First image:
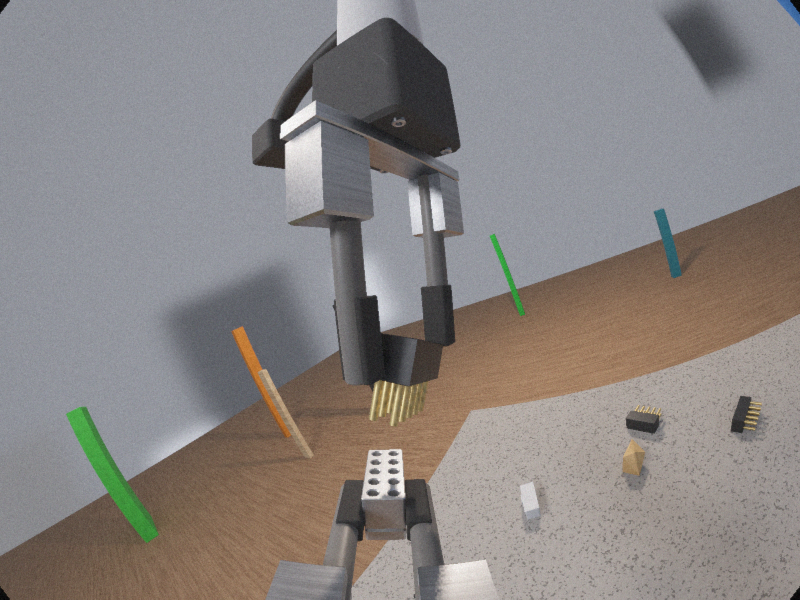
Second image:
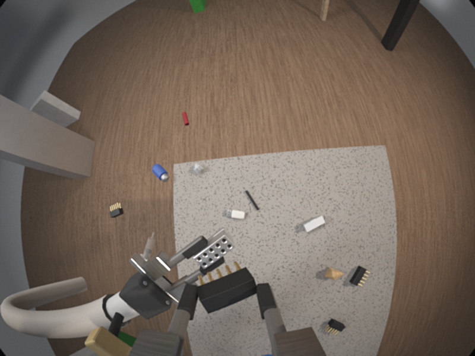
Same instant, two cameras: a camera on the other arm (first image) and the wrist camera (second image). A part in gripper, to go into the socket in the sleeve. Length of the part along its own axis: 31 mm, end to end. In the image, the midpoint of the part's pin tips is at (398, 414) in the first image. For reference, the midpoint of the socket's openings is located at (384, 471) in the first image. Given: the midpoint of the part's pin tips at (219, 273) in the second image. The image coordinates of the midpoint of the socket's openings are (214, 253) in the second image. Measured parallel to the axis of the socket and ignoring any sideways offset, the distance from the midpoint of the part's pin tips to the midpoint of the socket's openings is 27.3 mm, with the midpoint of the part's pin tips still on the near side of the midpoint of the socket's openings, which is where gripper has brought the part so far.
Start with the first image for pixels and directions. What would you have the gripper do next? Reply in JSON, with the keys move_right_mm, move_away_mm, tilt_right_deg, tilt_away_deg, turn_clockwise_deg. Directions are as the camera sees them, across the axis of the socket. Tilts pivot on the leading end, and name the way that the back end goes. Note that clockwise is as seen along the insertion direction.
{"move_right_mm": -6.9, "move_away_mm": 0.4, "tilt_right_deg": -11, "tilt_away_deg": -8, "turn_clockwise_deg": -22}
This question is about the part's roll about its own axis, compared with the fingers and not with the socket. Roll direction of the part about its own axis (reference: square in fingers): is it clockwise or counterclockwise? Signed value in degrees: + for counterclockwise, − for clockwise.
14
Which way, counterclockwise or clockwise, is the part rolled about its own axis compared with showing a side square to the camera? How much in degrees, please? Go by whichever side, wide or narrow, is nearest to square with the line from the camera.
18° clockwise
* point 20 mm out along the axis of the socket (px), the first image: (382, 431)
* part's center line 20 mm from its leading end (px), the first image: (407, 366)
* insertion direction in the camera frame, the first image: [0.02, 1.00, 0.02]
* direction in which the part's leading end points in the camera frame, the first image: [-0.17, 0.98, -0.13]
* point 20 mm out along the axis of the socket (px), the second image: (213, 263)
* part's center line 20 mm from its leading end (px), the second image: (226, 288)
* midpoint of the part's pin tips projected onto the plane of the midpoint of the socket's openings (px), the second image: (218, 257)
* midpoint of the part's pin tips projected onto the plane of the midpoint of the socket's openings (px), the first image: (400, 471)
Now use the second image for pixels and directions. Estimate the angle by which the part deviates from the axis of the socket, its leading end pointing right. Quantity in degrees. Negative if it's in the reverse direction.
-13
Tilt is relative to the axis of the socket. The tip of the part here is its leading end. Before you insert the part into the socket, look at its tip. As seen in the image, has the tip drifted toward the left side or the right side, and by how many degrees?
The left side, 13 degrees
